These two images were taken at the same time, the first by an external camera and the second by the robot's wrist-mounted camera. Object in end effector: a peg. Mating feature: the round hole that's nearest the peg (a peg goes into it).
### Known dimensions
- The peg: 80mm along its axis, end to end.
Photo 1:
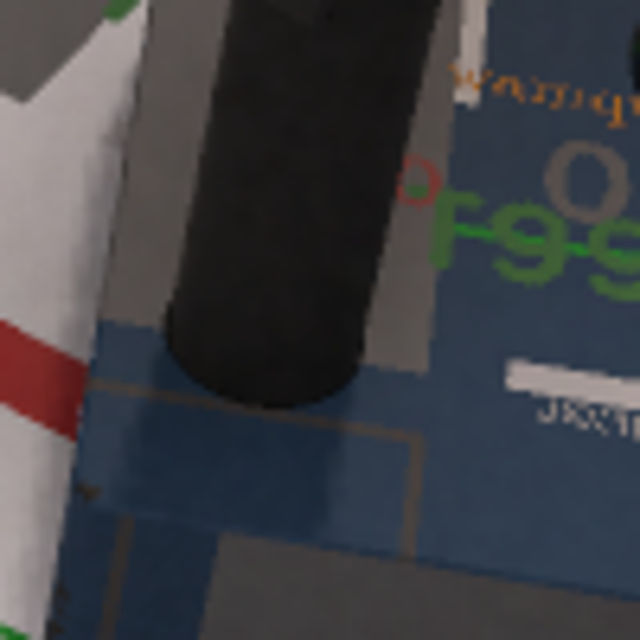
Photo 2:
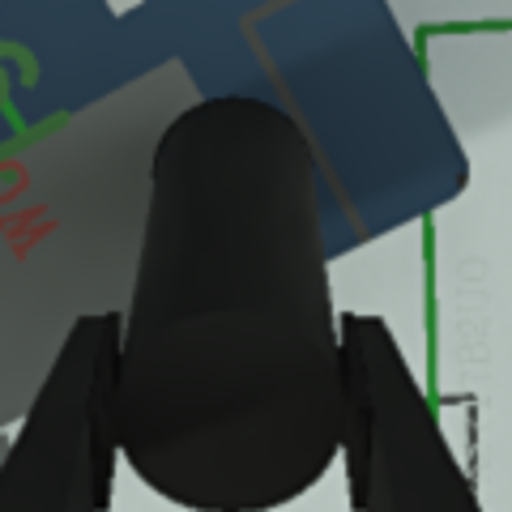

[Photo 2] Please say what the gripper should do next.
It's lined up and straight, so push it straight in.
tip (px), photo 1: (264, 336)
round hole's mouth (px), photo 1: (263, 335)
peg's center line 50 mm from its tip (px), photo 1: (325, 43)
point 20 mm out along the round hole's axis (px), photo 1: (287, 222)
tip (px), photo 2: (234, 173)
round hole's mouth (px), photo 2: (232, 174)
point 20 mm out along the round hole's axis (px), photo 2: (232, 218)
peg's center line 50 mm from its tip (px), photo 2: (232, 302)
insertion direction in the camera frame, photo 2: [0.00, -0.43, 0.90]
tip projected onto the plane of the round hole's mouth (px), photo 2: (234, 173)
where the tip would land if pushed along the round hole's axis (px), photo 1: (263, 337)
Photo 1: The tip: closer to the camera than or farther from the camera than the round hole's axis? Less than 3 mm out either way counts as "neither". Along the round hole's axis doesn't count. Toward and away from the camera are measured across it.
neither
